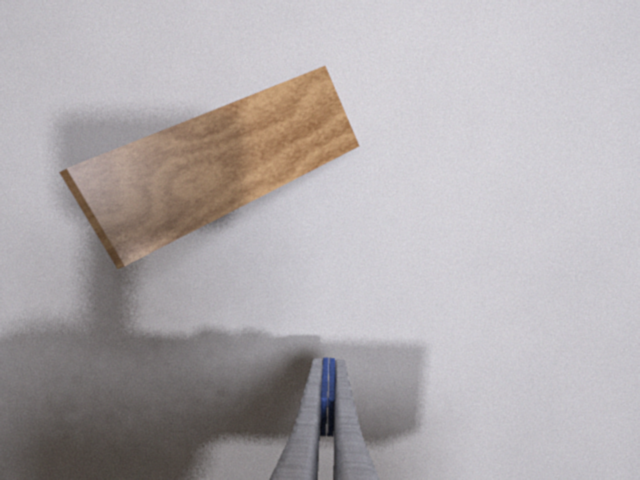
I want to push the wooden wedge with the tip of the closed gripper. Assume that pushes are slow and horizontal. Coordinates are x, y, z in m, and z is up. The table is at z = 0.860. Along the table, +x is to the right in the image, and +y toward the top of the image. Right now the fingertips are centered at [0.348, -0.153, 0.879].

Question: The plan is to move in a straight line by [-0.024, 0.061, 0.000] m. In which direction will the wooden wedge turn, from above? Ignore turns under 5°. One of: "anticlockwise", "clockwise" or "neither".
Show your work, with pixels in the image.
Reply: The push goes from [328, 374] to [238, 162].
In the image, it goes mostly up.
The center of mass is at [209, 168]. Projected to the push's height, it's at [203, 171].
The push's line passes right of the center of mass.
Pushing up, right of the center of mass, turns it counterclockwise.
Answer: anticlockwise

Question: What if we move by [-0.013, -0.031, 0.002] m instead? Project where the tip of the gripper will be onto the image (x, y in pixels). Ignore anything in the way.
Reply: [285, 465]

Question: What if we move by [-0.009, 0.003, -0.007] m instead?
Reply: [300, 353]
